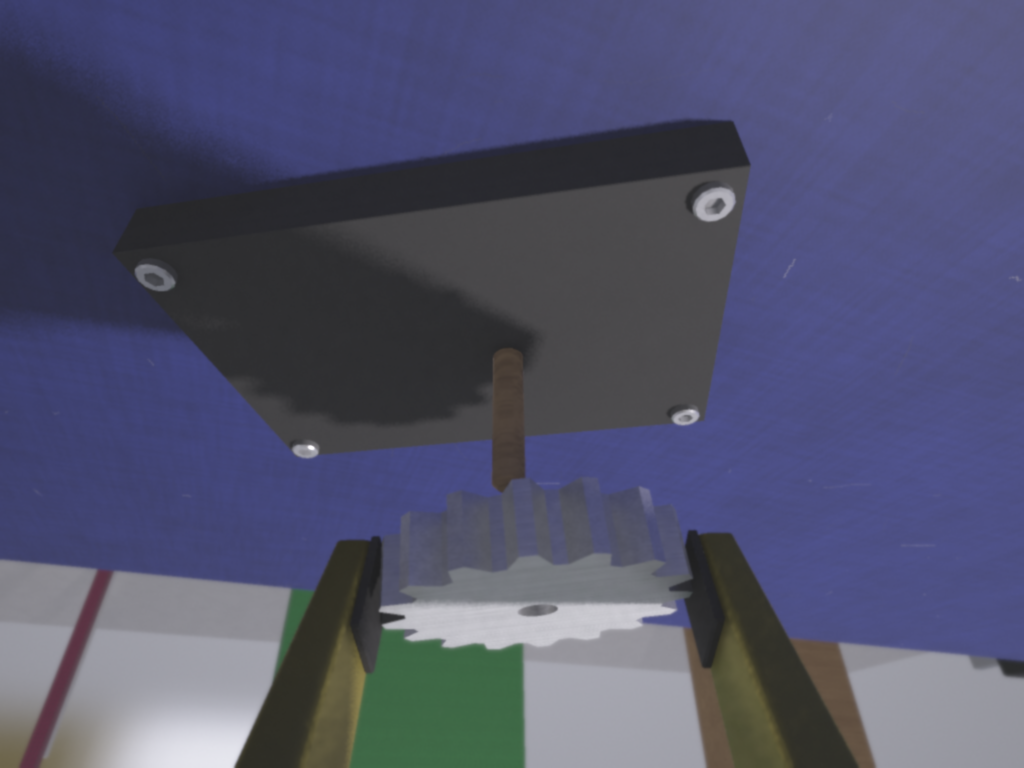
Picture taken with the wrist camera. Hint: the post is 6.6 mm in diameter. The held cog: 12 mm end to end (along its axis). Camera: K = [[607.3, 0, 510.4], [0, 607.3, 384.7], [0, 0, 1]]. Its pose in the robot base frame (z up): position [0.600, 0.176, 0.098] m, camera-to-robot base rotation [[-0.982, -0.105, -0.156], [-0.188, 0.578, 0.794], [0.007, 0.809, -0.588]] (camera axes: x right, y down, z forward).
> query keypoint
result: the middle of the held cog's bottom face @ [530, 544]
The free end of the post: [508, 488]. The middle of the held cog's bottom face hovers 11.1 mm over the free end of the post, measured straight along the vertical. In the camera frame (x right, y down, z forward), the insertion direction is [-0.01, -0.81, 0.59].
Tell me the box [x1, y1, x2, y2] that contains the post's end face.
[497, 483, 520, 493]

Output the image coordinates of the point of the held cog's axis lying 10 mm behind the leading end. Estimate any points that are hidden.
[536, 601]

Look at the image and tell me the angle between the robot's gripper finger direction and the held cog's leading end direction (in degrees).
20 degrees

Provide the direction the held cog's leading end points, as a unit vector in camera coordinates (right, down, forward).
[-0.08, -0.81, 0.58]

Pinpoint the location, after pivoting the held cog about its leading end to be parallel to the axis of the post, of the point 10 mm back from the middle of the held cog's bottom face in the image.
[532, 601]

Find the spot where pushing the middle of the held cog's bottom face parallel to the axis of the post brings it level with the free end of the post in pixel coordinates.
[529, 488]

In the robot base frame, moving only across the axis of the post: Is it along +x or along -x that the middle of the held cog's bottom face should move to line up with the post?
+x

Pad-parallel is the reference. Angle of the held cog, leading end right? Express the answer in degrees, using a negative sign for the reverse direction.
-4

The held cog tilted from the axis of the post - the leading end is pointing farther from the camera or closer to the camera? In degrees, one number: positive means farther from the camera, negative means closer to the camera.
0

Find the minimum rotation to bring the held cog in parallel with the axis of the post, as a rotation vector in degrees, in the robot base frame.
[-1, 4, 0]

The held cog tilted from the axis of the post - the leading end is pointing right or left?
left

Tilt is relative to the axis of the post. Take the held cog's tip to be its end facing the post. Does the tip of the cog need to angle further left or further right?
Further right

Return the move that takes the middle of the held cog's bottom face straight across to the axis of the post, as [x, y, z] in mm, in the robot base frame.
[3.8, 0.9, 0.0]
